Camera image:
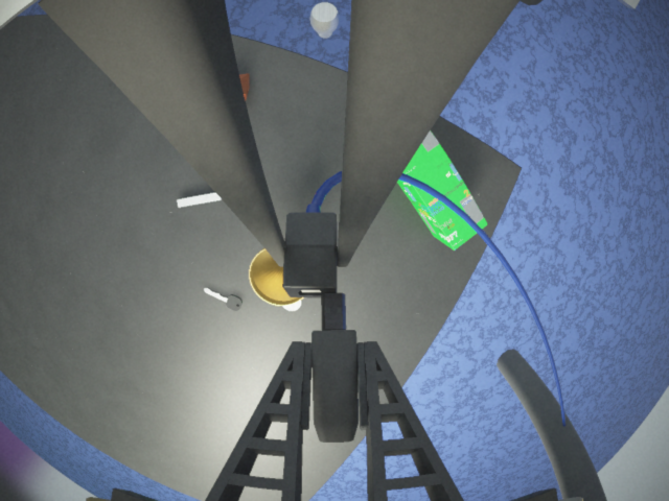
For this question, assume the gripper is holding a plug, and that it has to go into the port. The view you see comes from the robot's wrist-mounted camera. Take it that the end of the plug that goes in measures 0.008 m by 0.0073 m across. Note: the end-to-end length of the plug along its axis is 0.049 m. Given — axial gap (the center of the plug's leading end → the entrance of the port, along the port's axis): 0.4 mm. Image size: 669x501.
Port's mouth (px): (311, 293)
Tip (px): (333, 294)
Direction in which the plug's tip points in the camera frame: [-0.02, -0.96, 0.29]
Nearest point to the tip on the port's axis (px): (311, 294)

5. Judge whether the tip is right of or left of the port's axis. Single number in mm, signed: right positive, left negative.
+7.3

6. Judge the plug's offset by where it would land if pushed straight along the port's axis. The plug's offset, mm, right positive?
7.3 mm

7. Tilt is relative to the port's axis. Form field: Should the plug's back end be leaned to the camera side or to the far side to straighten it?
The back end should be leaned 3° to the camera side.

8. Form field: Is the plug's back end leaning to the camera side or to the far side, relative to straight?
The back end leans 3° to the far side.

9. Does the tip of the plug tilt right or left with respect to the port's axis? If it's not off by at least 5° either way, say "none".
none
